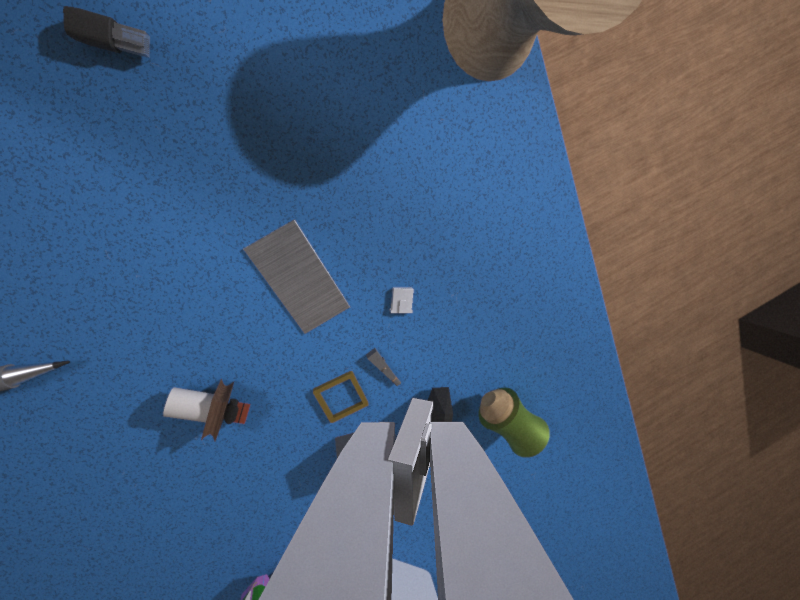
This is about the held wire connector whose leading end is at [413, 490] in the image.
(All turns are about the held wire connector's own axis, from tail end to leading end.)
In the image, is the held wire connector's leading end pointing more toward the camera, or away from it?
away
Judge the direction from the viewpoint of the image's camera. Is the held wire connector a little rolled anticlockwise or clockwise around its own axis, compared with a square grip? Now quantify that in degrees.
16 deg clockwise
